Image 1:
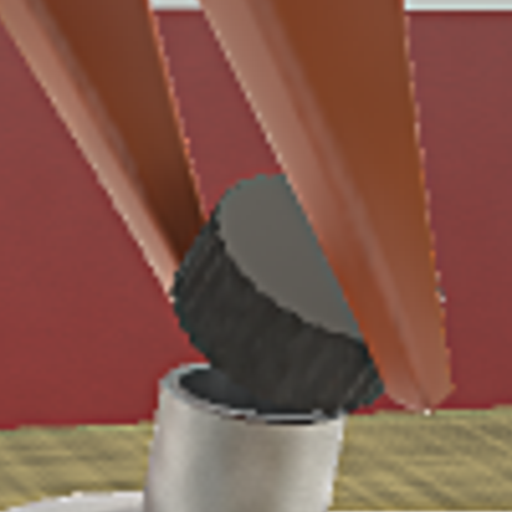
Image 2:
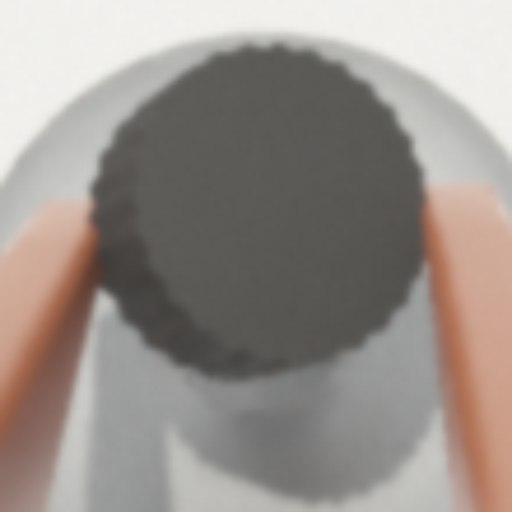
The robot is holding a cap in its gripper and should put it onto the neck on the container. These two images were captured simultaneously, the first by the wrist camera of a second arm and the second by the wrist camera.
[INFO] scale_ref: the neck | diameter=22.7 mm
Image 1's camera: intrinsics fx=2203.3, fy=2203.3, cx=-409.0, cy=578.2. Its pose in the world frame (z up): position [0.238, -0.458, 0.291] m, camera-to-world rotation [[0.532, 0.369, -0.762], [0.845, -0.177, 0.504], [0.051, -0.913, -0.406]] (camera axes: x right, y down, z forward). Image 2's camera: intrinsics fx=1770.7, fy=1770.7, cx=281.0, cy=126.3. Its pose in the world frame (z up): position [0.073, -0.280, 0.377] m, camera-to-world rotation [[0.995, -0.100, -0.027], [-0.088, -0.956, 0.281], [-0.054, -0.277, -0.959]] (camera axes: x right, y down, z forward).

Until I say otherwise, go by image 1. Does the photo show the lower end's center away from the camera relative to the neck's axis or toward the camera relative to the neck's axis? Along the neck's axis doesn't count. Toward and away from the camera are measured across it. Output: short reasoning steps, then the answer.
Image 1: lower end at (280, 329), neck at (254, 390)
Image 2: lower end at (232, 226), neck at (240, 269)
Let g be the gap along the axis, d the offset away from image 1's camera, and s the offset to the right in image 1
s ≈ 1.7 mm
In image 1 it looks 7.9 mm out along the axis: 0.95 g + 0.3 d = 7.9
In image 2 it looks 4.0 mm out along the axis: 0.21 g + 0.9 d + 0.39 s = 4.0
Solving: g = 7.7 mm, d = 1.9 mm
=> Away

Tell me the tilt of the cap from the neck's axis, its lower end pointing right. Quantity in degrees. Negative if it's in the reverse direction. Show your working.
Lower end at (280, 329)
10 mm back along its center line: (319, 270)
If it were straight, that would be at (294, 251)
The difference has a component of 27.9 px right
At about 8.57 px/mm, that's 27.9 / 8.57 = 3.3 mm
Its back end leans asin(3.3 / 10) = 19° that way, so its lower end points left
=> -19

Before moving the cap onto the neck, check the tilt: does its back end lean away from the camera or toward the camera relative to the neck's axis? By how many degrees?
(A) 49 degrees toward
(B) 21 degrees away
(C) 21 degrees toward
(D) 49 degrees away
C

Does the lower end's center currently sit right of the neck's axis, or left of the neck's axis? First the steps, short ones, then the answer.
Lower end at (280, 329), neck at (254, 390)
Gap along the axis ≈ 7.7 mm
Pushed straight on, it lands at (269, 387)
Its miss has a component of 13.9 px right
Scale that way ≈ 8.29 px/mm
Offset = 13.9 / 8.29 = 1.7 mm
=> Right
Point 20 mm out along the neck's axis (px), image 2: (223, 224)
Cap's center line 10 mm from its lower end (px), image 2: (276, 205)
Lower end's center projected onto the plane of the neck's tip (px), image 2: (238, 244)
